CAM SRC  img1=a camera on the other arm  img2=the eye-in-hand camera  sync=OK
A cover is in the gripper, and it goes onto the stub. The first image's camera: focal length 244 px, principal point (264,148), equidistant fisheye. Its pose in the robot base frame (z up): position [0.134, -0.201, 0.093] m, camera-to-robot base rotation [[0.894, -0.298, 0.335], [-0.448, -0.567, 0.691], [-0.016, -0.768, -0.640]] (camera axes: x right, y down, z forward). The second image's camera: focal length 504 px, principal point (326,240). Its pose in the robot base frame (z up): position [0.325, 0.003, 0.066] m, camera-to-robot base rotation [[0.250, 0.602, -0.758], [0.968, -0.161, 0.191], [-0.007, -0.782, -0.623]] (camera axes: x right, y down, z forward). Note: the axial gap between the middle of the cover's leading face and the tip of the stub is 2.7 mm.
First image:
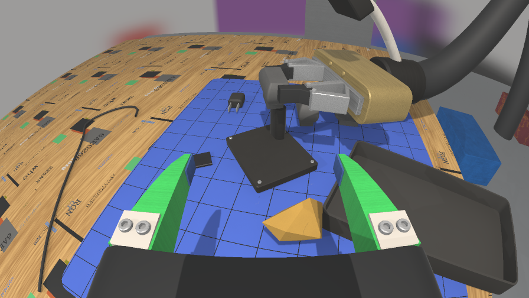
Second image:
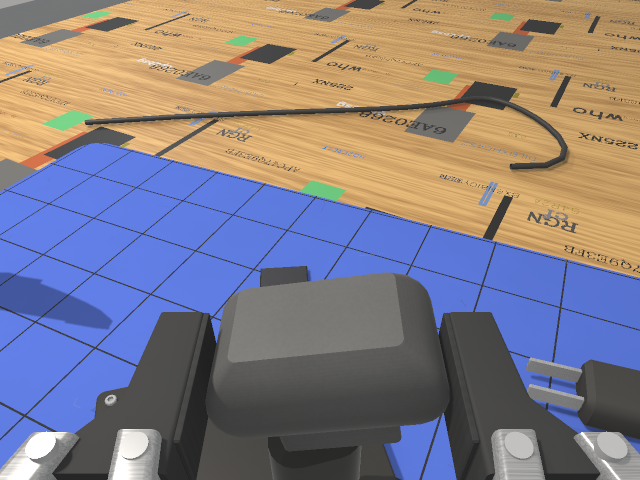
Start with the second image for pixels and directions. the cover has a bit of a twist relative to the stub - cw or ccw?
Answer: cw

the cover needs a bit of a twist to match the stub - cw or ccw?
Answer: ccw

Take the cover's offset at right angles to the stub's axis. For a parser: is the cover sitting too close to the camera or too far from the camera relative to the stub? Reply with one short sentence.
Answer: It is too far from the camera.

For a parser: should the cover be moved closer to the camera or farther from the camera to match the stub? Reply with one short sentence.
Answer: It should be moved closer to the camera.

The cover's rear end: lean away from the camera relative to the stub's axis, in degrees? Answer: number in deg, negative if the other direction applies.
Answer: -3

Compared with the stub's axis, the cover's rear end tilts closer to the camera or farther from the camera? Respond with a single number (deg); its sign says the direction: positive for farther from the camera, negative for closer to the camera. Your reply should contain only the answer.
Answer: -3

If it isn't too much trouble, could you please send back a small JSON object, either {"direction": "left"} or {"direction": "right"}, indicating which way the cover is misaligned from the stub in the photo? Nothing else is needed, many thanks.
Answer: {"direction": "right"}

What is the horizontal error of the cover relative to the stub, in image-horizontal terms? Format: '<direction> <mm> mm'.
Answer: right 6.6 mm

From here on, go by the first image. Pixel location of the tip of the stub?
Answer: (278,105)

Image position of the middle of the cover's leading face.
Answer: (272,101)

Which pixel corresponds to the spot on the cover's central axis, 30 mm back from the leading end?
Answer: (275,80)

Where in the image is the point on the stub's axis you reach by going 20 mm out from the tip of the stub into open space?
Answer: (278,90)

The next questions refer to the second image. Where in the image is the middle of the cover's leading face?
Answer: (341,411)

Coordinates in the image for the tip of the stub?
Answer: (315,435)

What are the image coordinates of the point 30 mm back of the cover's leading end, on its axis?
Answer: (321,337)

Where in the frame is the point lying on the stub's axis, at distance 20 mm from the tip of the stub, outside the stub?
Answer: (313,387)

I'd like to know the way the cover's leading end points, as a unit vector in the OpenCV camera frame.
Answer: [0.16, 0.74, 0.65]

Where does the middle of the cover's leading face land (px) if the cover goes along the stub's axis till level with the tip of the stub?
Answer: (341,417)

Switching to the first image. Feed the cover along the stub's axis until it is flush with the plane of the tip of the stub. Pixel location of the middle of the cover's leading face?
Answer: (272,103)
